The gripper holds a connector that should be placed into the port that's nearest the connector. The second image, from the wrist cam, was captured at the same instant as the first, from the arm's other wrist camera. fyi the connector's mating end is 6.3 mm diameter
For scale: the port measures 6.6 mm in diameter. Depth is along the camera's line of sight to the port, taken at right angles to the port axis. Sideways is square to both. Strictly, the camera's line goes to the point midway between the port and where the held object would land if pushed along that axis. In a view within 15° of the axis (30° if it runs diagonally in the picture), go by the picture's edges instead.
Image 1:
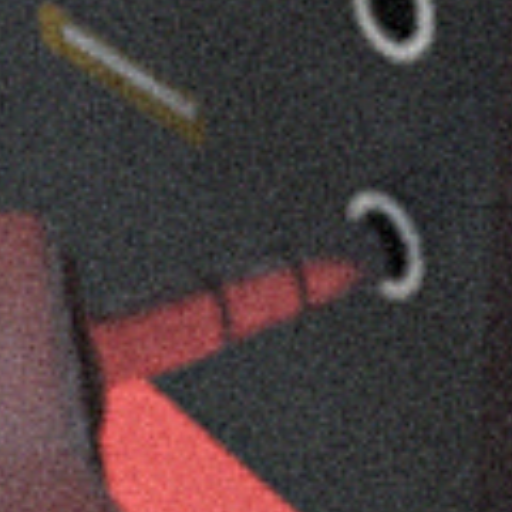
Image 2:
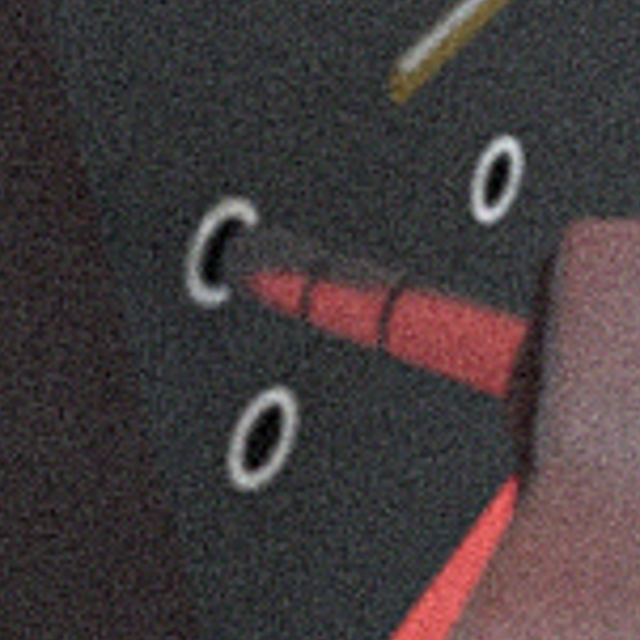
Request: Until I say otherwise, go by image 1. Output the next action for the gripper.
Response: It's lined up and straight, so guide it straight in.
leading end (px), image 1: [369, 249]
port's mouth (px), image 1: [384, 244]
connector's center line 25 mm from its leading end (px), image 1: [118, 340]
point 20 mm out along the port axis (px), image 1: [187, 316]
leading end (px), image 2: [237, 256]
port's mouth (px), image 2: [223, 251]
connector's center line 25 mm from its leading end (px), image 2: [490, 347]
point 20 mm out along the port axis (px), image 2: [421, 322]
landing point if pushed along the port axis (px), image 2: [223, 251]
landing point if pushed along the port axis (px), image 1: [383, 244]
